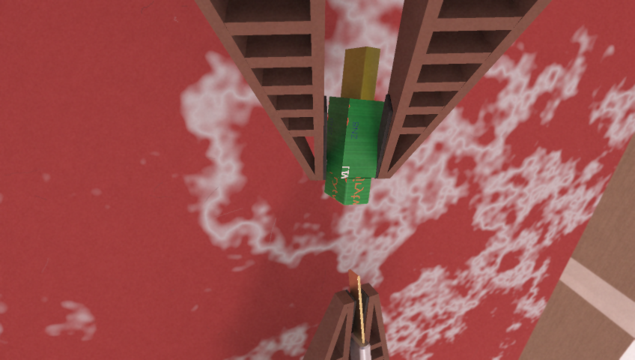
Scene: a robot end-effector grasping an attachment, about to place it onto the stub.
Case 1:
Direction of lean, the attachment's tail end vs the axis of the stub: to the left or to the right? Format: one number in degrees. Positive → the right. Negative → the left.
11
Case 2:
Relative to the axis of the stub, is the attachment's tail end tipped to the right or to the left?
right
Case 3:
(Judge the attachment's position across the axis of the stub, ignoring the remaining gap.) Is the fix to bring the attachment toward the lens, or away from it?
Toward the lens, 2 mm.
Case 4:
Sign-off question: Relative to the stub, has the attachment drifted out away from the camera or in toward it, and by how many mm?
Out away from the camera, 2 mm
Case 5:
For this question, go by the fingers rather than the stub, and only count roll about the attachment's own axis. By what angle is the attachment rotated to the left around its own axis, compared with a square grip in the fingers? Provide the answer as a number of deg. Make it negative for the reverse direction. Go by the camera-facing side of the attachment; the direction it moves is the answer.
-25
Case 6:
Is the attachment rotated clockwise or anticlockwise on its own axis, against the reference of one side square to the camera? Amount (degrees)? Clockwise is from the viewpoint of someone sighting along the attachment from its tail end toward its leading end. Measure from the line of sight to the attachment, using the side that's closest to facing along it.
31° anticlockwise
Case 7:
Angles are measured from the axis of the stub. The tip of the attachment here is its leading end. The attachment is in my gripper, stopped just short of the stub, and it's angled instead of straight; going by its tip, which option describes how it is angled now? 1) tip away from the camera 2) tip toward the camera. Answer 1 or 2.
2
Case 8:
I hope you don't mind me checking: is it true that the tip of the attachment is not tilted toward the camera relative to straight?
No
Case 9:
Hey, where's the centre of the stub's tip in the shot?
[353, 272]
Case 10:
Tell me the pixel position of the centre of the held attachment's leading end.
[345, 198]
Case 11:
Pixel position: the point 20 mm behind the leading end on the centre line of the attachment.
[352, 139]
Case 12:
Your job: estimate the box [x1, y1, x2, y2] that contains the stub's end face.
[348, 268, 359, 276]
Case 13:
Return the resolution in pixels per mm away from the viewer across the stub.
1.4
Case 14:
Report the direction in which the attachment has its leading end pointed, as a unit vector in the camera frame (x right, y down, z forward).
[-0.09, 0.96, 0.25]
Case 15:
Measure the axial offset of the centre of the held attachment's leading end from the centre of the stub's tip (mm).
27
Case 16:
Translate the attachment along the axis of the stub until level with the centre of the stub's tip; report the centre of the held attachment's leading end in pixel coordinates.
[351, 270]
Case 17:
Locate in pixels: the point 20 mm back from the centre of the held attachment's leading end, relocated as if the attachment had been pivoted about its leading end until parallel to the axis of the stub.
[340, 139]
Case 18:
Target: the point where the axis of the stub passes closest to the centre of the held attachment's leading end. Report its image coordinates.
[348, 199]
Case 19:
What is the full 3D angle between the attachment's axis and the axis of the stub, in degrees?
11
